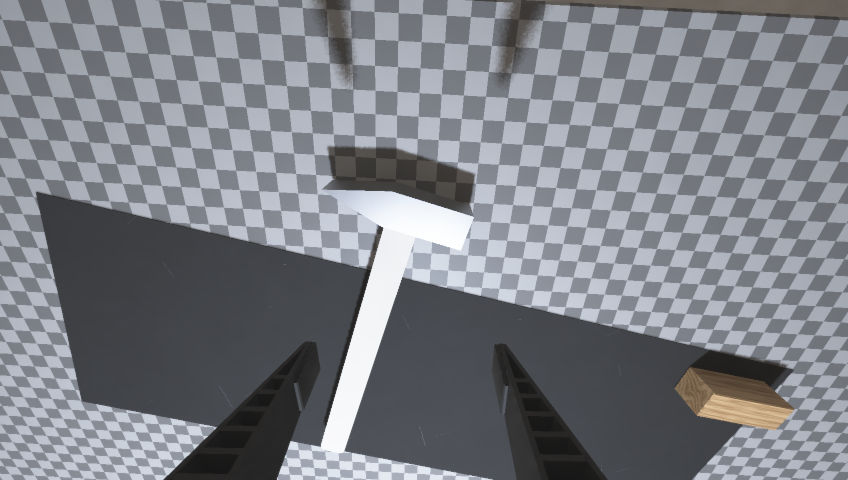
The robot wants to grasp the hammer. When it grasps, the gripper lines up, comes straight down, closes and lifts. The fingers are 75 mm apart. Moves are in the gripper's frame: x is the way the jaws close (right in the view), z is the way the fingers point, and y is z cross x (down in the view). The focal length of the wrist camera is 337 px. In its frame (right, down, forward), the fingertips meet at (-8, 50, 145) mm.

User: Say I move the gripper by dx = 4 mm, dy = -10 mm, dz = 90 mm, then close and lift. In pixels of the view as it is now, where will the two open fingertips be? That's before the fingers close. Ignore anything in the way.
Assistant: (365, 247) and (478, 248)

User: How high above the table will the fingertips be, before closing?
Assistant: 34 mm

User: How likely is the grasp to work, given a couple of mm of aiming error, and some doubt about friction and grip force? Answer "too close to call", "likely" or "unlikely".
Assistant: unlikely
